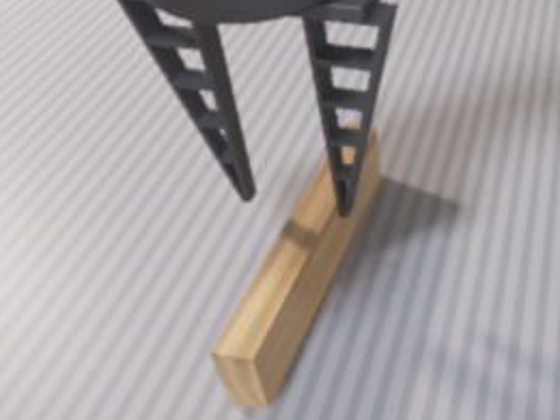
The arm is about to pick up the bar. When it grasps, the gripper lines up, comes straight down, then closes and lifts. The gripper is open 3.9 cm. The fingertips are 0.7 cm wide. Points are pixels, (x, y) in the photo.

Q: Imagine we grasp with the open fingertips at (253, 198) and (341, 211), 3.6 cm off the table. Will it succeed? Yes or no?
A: No
